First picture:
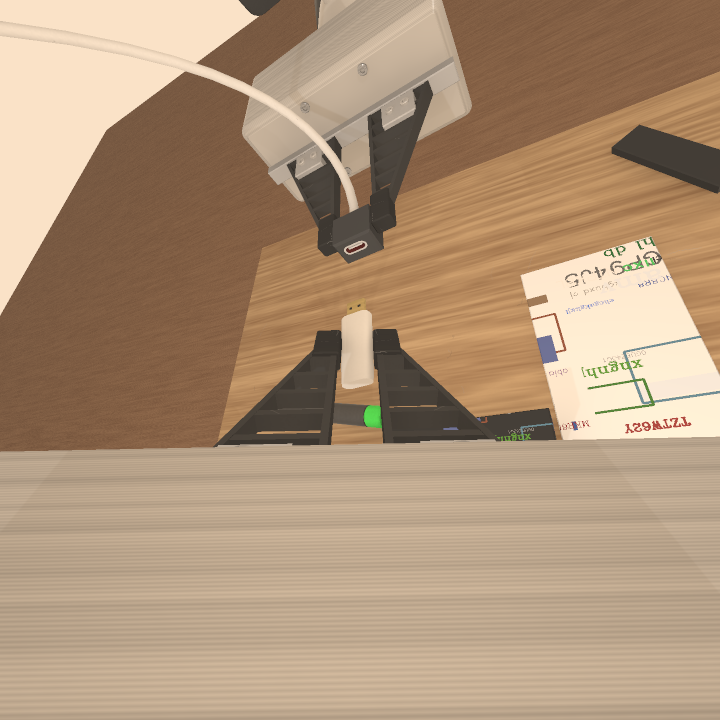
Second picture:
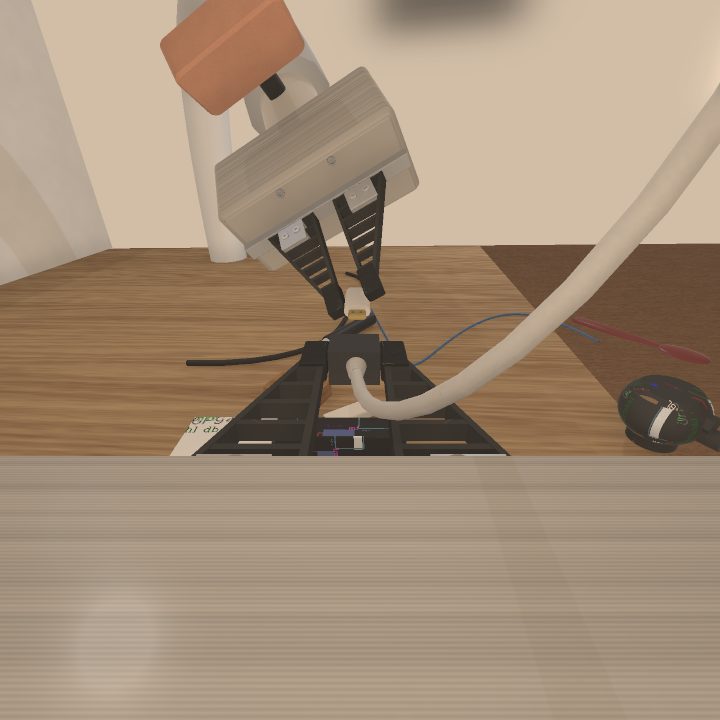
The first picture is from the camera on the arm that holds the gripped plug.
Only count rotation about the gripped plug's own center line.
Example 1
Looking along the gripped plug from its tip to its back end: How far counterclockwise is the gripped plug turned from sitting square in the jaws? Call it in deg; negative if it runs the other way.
-29
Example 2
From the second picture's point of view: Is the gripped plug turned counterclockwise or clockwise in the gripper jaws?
Clockwise
